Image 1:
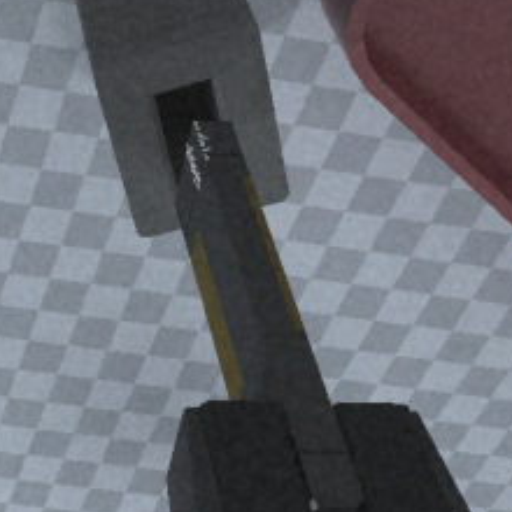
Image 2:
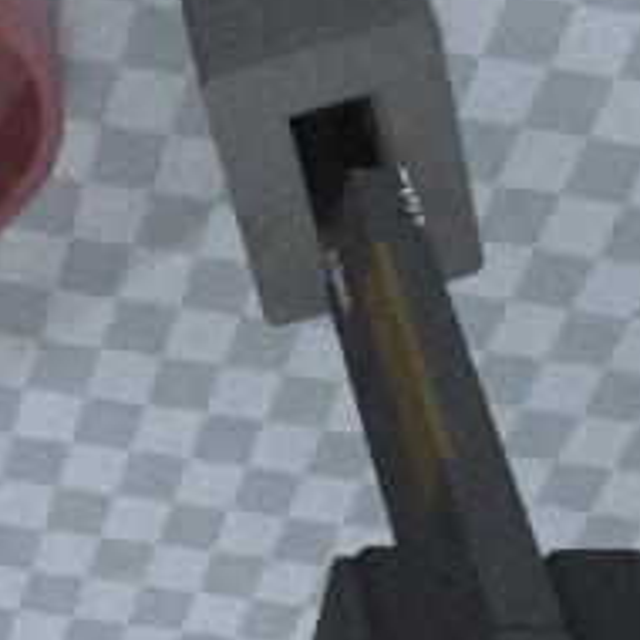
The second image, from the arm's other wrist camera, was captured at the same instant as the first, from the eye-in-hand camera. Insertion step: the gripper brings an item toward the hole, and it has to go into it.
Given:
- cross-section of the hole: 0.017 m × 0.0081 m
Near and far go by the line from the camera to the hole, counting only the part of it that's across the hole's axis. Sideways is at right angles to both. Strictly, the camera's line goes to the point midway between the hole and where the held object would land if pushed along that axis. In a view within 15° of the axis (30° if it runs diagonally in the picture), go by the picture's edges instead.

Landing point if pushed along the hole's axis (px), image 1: [192, 132]
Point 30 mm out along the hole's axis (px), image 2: [406, 368]
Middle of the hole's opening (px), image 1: [194, 137]
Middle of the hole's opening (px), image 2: [347, 180]
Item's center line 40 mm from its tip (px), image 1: [263, 358]
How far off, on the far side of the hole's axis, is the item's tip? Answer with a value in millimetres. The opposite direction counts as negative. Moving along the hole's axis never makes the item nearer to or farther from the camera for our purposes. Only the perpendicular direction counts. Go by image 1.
-1.0
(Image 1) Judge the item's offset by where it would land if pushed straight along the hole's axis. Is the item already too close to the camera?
Yes
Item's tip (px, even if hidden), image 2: [362, 226]
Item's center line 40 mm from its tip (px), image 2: [448, 501]
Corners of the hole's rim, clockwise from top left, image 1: [154, 98], [212, 81], [233, 175], [177, 190]
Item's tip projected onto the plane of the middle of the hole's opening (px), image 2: [350, 187]
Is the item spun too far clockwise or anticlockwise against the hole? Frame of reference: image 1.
clockwise
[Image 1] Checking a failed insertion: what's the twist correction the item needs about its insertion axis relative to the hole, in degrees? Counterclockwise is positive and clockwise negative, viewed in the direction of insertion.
21°
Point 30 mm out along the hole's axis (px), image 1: [237, 272]
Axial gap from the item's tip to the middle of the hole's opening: 6.7 mm
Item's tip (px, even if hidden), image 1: [201, 160]
